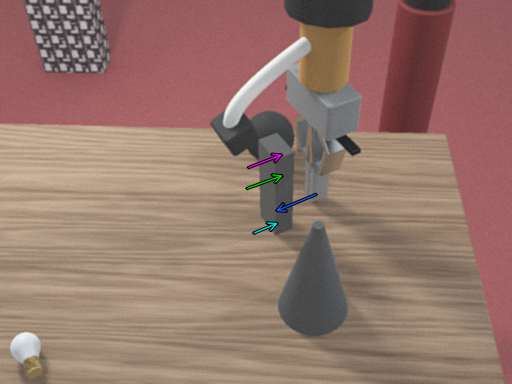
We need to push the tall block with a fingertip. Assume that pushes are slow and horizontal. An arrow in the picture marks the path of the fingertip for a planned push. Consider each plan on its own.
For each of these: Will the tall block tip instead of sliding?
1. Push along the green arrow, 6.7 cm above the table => Yes
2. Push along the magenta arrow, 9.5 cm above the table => Yes
